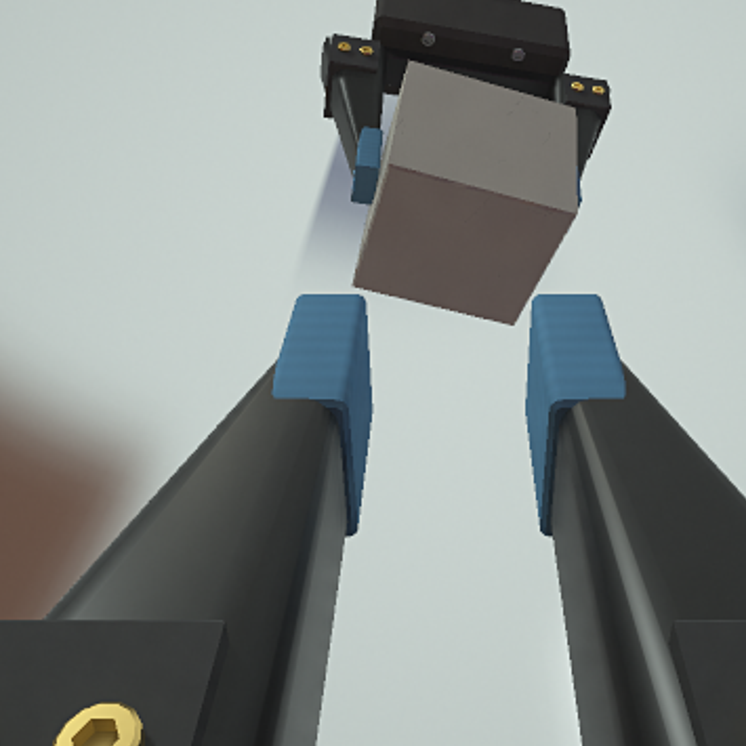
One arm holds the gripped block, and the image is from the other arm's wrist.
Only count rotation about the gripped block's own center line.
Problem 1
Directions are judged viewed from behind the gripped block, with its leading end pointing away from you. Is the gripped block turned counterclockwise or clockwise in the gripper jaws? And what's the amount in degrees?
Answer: counterclockwise, 4.5°
